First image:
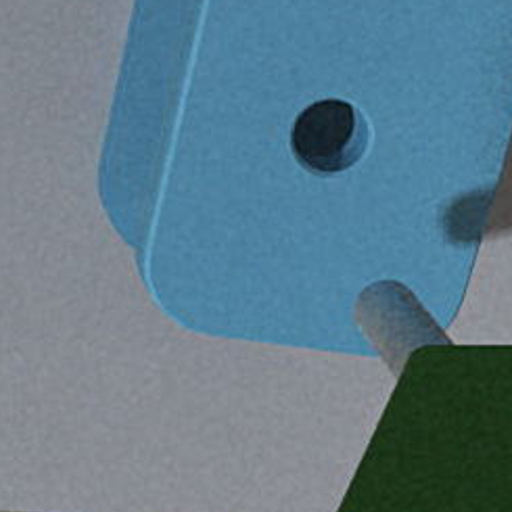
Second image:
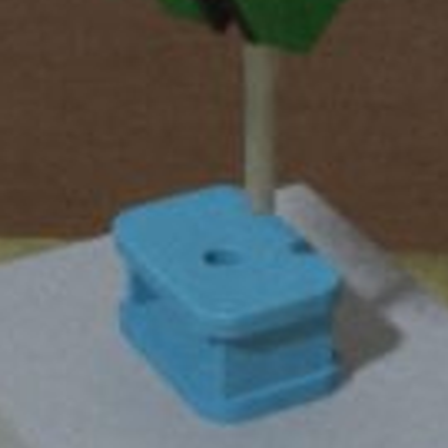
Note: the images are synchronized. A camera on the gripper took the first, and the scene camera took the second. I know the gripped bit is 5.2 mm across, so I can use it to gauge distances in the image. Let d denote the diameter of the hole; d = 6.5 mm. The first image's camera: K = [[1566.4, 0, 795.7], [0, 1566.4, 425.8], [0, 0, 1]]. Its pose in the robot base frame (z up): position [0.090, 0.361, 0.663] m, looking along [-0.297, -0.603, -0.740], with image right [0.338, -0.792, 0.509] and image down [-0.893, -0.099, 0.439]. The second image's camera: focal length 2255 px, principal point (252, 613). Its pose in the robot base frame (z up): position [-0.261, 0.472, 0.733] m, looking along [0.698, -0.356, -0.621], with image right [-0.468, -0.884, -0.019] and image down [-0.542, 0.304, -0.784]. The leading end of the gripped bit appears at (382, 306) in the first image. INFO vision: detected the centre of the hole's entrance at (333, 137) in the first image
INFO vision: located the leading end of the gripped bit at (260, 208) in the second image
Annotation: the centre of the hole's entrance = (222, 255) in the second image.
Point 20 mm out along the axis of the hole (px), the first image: (408, 216)
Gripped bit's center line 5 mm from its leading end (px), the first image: (402, 331)
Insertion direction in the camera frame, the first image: [-0.51, -0.44, 0.74]
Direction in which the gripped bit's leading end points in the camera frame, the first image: [-0.50, -0.46, 0.73]
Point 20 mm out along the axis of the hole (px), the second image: (219, 154)
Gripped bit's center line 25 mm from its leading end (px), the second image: (260, 74)
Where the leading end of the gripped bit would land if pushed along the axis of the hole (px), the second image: (262, 275)
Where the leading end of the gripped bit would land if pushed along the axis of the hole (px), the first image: (335, 248)
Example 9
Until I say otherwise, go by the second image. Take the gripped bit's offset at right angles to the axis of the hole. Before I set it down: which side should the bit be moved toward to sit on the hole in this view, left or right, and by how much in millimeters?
Left, 6.9 millimeters
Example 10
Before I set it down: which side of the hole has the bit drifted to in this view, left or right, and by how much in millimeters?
Right, 6.9 millimeters
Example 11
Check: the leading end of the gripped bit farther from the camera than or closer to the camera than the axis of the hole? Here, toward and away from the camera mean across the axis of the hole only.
Closer
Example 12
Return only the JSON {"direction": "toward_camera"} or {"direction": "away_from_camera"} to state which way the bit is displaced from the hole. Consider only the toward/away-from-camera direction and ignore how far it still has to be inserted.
{"direction": "toward_camera"}
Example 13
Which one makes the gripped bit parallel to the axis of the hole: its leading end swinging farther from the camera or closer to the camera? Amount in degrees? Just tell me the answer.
Closer, 1 degree
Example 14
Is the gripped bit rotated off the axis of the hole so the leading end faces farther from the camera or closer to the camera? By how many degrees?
Farther, 1 degree
